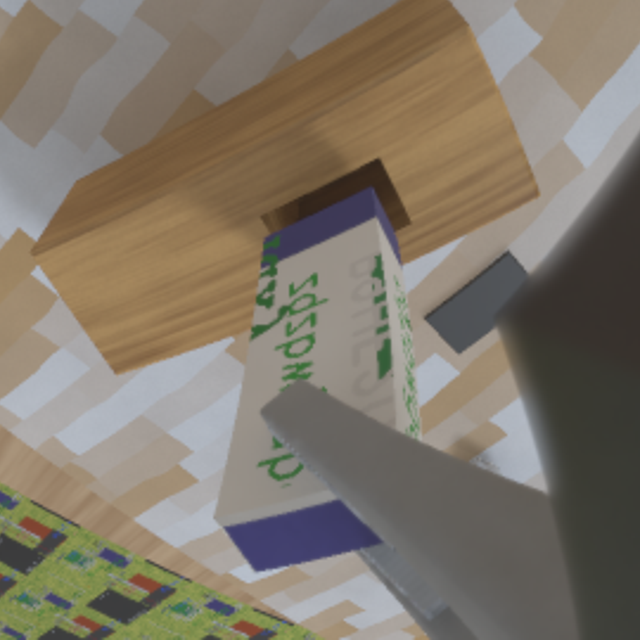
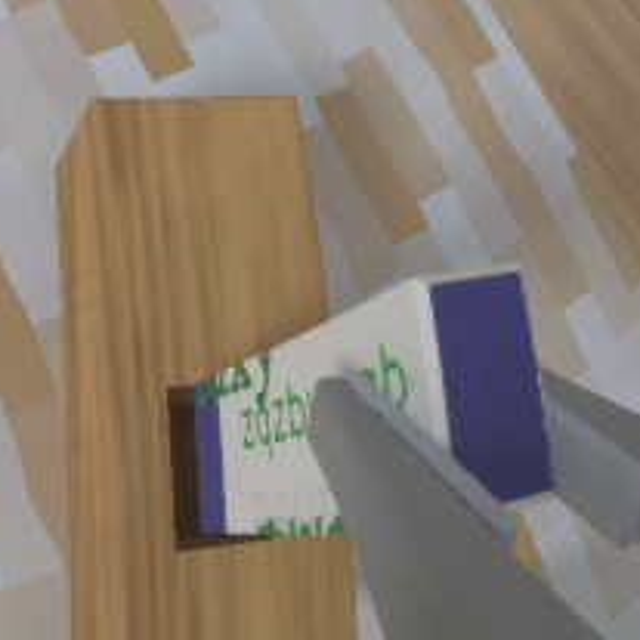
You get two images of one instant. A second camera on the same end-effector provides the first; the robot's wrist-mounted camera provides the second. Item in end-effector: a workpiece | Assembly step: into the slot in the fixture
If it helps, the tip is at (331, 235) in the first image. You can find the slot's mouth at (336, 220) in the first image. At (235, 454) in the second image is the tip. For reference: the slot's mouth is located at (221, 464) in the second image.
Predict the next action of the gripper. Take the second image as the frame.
It's lined up and straight, so guide it straight in.
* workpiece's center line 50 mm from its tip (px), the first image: (328, 428)
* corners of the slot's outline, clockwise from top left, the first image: (259, 215), (379, 156), (412, 223), (294, 277)
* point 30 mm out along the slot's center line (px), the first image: (338, 313)
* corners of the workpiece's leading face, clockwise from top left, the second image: (197, 391), (262, 385), (272, 516), (205, 525)
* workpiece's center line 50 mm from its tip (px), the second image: (399, 416)
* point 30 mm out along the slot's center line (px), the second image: (301, 449)
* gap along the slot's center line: 5 mm
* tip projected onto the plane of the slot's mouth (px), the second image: (222, 456)
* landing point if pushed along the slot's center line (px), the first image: (330, 221)
